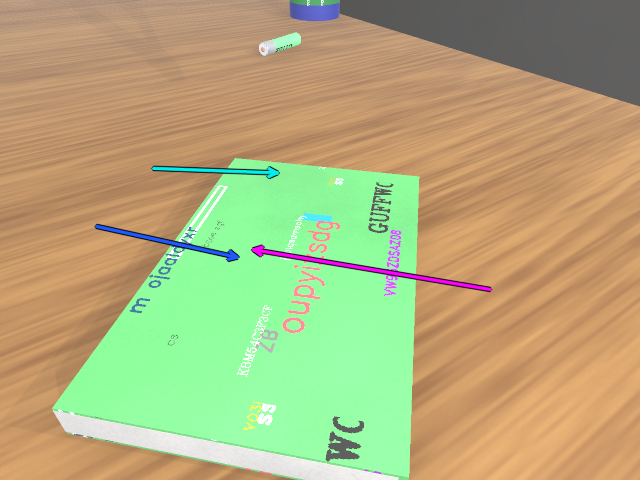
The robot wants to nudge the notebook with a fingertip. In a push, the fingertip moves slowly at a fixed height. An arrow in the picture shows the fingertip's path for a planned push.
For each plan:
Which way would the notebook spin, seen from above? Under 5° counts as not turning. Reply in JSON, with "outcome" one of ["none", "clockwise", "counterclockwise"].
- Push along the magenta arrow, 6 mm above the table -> {"outcome": "counterclockwise"}
